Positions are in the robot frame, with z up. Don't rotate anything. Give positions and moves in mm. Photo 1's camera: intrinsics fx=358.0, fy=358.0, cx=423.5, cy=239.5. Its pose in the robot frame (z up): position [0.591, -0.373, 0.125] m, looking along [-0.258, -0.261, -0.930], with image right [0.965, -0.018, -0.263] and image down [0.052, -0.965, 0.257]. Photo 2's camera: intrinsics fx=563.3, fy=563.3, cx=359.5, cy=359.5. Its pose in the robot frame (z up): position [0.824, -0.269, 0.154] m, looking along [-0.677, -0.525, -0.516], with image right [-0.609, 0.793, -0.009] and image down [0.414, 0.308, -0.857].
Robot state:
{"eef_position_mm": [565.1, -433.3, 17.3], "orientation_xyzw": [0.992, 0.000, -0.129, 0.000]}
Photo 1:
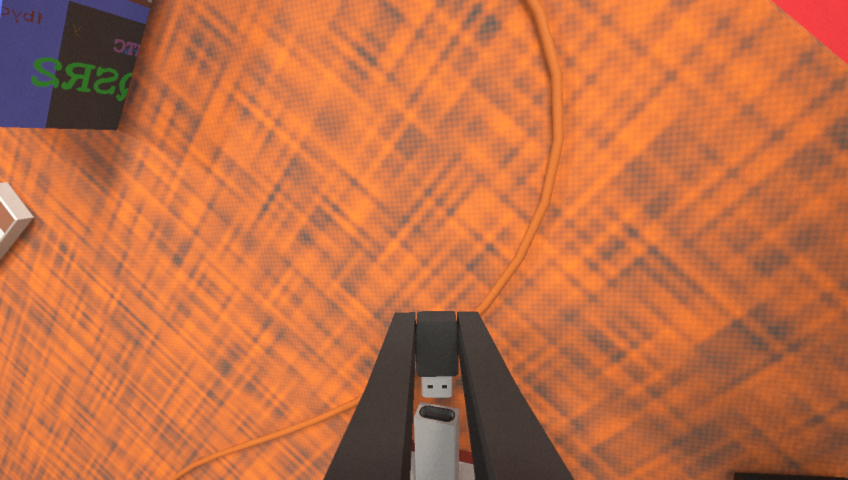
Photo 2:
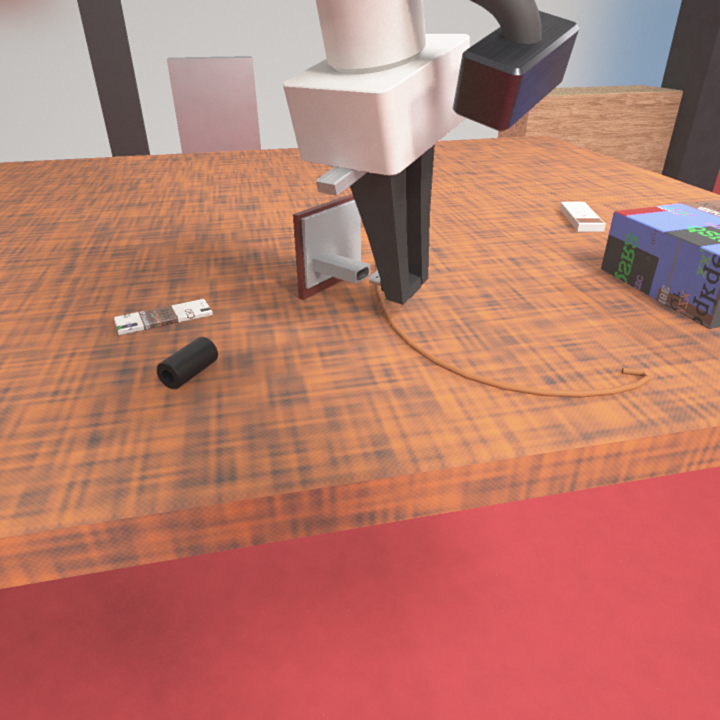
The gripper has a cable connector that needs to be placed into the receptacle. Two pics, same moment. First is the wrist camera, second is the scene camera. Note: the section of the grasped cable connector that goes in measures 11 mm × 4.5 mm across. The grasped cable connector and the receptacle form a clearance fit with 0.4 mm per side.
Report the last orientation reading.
[0.992, 0.000, -0.129, 0.000]
